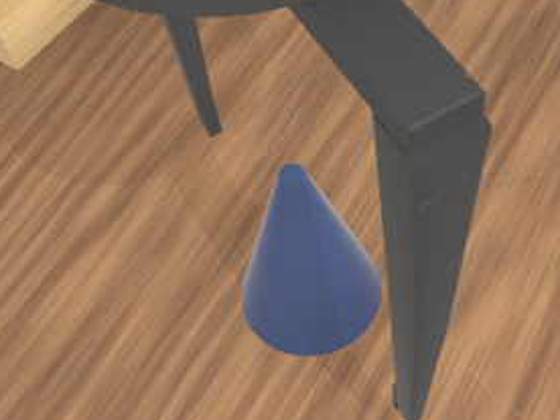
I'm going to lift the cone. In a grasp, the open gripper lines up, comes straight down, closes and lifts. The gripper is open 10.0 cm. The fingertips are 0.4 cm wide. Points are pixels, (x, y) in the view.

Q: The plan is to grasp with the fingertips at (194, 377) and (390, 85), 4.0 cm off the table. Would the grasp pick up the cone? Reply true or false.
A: true
